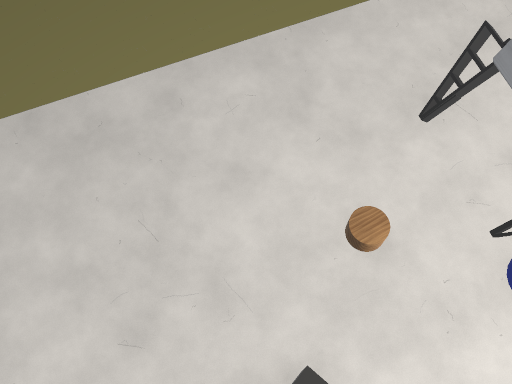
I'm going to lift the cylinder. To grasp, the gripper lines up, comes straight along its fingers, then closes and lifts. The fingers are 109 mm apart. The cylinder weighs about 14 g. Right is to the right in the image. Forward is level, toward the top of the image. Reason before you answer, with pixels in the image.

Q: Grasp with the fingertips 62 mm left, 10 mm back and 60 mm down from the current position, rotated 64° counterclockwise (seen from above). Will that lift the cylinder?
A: Open fingertips: (310, 207) and (427, 217)
Their height above the table: 18 mm
Way in: clear.
The fingers overlap it by 6 mm from their tips.
They meet a corner or a slope.
That's too steep for friction to hold.
Answer: No.
